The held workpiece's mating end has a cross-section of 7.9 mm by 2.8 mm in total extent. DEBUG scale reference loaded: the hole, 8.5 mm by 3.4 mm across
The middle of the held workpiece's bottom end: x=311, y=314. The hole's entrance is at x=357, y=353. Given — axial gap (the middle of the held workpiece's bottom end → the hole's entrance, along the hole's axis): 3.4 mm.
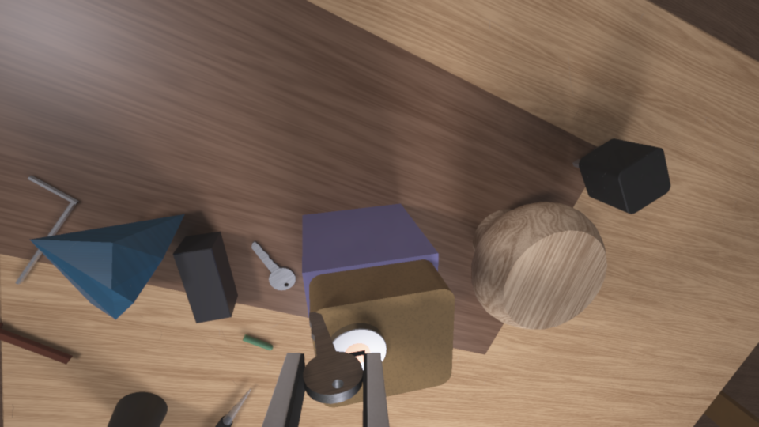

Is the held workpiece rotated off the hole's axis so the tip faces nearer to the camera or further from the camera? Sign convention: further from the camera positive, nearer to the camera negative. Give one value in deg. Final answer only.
3

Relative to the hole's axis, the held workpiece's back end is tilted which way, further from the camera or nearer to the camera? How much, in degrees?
Nearer, 3 deg

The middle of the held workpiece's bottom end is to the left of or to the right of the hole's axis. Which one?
Left

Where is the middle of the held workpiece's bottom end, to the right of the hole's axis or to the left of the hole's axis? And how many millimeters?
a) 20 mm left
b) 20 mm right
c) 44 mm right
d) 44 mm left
a

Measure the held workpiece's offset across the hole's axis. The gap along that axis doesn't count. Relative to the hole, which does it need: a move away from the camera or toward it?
away

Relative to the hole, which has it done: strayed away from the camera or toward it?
toward

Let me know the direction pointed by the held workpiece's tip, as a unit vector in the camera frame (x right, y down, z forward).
[-0.37, -0.28, 0.89]

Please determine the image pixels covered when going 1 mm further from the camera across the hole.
1.5

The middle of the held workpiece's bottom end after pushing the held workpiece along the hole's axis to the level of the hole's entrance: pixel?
x=311, y=310
